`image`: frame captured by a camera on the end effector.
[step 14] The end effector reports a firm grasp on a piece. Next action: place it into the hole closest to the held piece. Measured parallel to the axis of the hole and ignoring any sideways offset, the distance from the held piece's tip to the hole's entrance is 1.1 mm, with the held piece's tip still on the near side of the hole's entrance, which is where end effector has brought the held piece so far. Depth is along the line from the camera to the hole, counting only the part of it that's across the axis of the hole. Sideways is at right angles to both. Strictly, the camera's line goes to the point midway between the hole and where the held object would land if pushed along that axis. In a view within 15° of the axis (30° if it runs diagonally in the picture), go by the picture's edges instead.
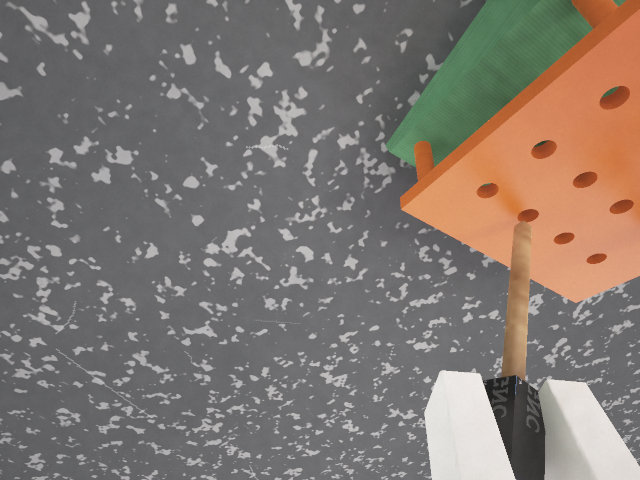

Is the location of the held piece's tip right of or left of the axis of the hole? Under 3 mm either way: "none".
none

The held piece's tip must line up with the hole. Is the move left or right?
Right

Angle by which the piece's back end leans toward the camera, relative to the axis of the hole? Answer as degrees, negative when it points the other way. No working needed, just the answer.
9.6

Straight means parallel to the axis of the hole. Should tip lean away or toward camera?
toward

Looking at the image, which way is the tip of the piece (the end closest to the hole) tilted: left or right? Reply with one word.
right

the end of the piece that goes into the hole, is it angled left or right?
right

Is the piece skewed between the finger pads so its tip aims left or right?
Right
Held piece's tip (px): [523, 222]
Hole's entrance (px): [527, 215]
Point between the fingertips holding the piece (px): [501, 399]
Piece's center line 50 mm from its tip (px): [511, 406]
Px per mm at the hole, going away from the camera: 2.4
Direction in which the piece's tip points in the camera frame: [0.35, -0.72, 0.61]
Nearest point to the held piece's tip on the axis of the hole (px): [529, 219]
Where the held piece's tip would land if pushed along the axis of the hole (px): [522, 219]
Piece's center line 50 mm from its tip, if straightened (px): [592, 424]
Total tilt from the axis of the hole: 16.8°
